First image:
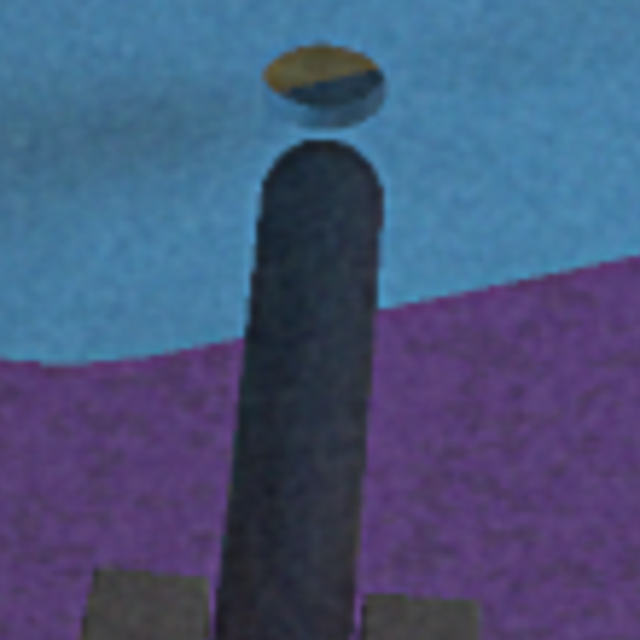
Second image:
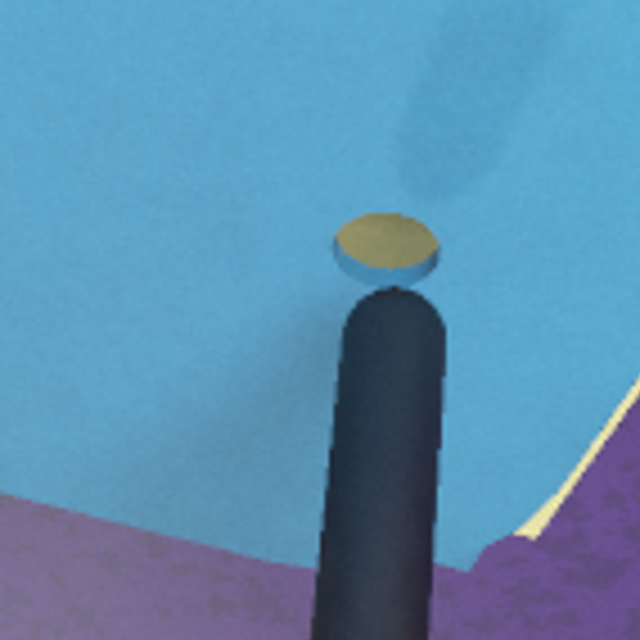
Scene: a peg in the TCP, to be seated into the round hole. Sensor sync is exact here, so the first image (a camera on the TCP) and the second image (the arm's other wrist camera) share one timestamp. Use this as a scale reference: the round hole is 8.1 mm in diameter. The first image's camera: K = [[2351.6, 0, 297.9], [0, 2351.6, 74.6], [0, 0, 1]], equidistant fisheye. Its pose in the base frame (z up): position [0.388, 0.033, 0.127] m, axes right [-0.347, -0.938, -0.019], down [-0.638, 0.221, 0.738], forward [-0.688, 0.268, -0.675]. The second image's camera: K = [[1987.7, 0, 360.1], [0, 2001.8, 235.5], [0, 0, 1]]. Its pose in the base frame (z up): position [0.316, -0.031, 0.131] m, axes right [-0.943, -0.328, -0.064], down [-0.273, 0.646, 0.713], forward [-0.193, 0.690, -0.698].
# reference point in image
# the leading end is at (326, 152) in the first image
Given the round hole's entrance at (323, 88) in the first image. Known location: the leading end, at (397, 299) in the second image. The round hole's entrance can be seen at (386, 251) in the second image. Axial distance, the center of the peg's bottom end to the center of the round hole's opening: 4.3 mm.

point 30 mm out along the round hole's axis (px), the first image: (316, 494)
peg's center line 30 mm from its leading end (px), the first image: (287, 579)
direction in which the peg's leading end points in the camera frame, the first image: [0.08, -0.76, 0.65]
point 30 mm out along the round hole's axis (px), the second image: (360, 590)
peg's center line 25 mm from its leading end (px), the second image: (372, 600)
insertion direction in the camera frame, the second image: [0.06, -0.71, 0.70]
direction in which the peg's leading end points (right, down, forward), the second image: [0.08, -0.76, 0.65]
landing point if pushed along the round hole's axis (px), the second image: (400, 257)
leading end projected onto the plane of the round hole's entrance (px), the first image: (327, 101)
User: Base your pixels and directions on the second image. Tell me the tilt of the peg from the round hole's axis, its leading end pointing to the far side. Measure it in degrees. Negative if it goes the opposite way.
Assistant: -3.7
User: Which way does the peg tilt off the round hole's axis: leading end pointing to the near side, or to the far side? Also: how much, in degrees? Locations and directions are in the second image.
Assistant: near side, 3.7°
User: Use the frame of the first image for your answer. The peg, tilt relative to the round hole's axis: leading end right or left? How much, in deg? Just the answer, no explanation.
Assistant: right, 3.3°
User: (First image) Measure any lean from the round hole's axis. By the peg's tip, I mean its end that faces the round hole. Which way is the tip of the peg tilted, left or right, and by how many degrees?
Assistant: Right, 3.3 degrees
